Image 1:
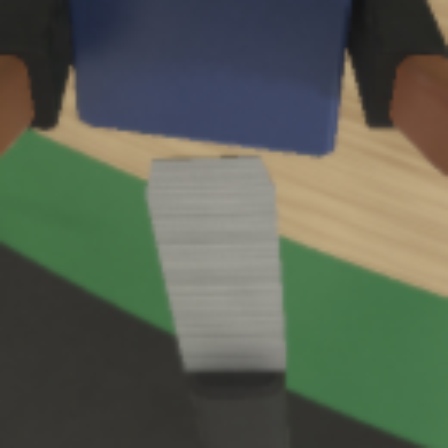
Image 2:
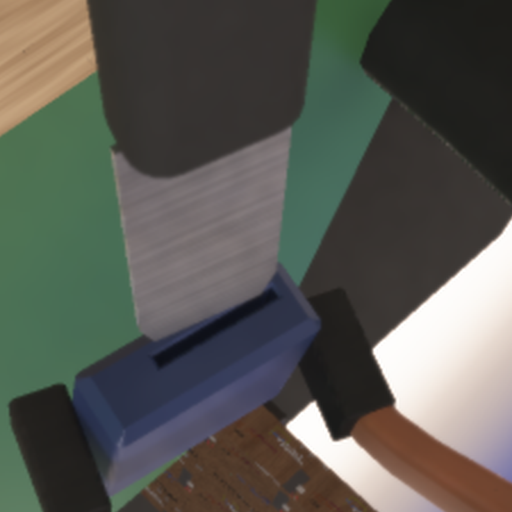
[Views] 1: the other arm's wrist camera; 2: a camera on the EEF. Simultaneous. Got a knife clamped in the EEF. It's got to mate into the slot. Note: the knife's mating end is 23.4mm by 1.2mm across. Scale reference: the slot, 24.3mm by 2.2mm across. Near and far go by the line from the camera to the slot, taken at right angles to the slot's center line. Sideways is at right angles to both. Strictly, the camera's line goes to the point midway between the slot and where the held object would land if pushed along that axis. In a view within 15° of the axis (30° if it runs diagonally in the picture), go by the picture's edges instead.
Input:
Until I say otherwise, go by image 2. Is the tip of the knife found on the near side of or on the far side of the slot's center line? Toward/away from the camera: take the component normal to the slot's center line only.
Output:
near side
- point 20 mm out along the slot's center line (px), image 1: (187,203)
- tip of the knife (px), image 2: (207,316)
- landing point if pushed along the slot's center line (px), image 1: (206,116)
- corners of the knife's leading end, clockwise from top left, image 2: (154,337), (257,291), (259,294), (156,341)
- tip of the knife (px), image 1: (205,157)
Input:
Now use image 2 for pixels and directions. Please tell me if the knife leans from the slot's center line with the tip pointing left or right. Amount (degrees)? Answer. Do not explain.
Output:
8° right
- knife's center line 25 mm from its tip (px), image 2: (206,255)
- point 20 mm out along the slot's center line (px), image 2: (234,283)
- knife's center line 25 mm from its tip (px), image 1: (218,251)
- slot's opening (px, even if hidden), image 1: (187,114)
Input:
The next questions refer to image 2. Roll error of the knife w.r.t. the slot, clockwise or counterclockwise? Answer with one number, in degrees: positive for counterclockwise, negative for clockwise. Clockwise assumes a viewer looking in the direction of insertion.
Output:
-8
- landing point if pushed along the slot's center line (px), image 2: (200,333)
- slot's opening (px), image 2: (216,325)
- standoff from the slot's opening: 9 mm
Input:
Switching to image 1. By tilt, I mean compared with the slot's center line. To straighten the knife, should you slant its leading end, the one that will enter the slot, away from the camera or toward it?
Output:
away
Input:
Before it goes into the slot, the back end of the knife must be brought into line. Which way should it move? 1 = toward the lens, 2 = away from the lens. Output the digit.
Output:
1
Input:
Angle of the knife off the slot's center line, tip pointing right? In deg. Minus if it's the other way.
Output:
-7
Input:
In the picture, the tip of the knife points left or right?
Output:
left
